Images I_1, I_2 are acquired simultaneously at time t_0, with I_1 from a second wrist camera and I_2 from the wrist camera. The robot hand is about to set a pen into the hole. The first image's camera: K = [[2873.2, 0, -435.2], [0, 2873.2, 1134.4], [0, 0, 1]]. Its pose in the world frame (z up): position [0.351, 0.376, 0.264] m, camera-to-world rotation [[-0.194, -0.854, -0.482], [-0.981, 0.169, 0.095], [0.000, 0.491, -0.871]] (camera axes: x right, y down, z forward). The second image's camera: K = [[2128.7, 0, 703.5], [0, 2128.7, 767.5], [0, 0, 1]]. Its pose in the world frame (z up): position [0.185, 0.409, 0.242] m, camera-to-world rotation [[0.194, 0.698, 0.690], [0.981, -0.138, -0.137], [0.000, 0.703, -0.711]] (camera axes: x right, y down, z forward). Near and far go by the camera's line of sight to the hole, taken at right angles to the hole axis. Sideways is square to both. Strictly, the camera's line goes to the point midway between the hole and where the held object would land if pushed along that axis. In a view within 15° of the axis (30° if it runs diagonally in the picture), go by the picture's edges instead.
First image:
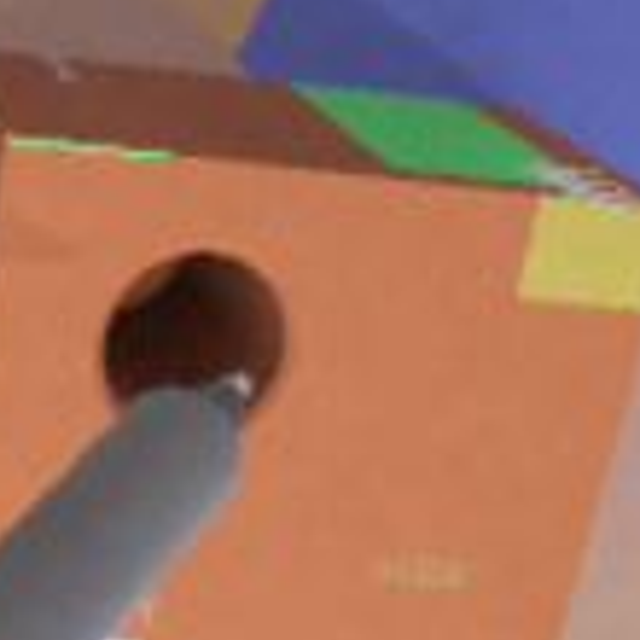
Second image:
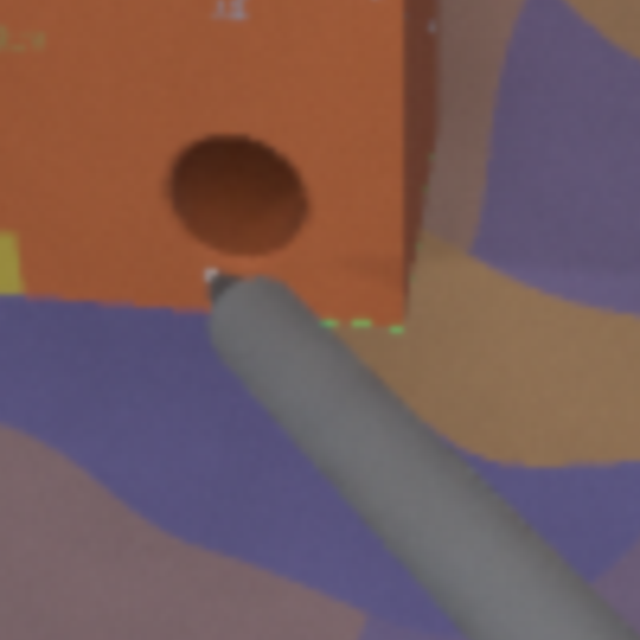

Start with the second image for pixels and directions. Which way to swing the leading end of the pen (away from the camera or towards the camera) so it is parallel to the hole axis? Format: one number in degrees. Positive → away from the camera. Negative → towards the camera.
-20
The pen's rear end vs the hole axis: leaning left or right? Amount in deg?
23° right
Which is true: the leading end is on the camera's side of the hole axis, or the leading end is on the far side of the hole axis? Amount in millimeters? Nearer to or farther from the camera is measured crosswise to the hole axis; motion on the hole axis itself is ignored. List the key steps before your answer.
The second image: leading end at x=209, y=274, hole at x=236, y=202
The first image: leading end at x=241, y=381, hole at x=195, y=346
Let g be the gap along the axis, d the offset away from the second image's camera, and s the offset to the right in the second image
s ≈ -0.5 mm
In the second image it looks 7.6 mm out along the axis: 0.53 g + 0.85 d = 7.6
In the first image it looks 4.0 mm out along the axis: 0.32 g - 0.41 d - 0.85 s = 4.0
Solving: g = 12.6 mm, d = 1.1 mm
Answer: 1.1 mm to the far side
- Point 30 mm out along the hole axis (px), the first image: x=280, y=459
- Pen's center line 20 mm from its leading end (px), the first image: x=144, y=488
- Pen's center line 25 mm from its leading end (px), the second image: x=298, y=368
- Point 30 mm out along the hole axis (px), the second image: x=187, y=366
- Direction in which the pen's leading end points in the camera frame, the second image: [-0.49, -0.51, 0.71]
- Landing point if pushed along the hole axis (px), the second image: x=230, y=208
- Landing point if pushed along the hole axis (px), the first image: x=207, y=337
